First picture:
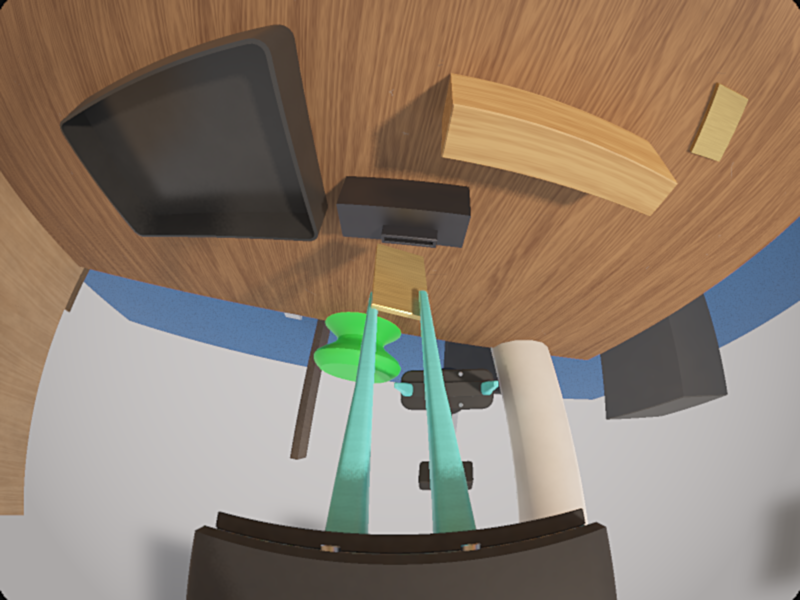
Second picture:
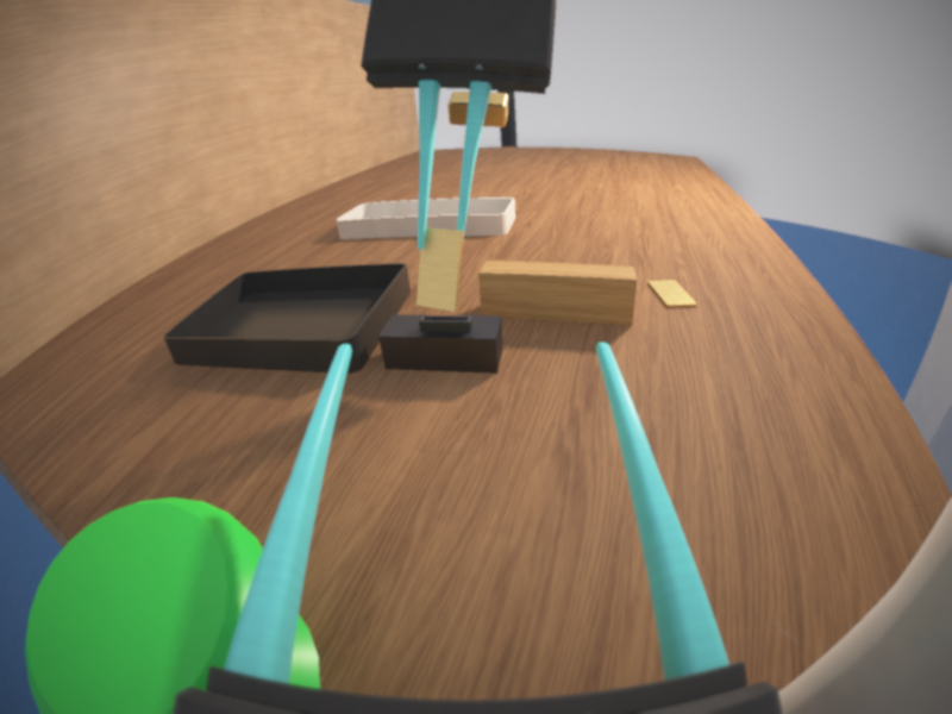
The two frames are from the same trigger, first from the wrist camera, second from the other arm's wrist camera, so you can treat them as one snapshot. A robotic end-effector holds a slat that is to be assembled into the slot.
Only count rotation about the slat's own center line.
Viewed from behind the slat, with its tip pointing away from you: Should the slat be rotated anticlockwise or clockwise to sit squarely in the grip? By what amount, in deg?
20° anticlockwise
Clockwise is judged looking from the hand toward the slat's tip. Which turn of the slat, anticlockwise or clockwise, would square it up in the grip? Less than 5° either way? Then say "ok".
Anticlockwise
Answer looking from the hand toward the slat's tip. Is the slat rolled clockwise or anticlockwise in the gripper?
Clockwise
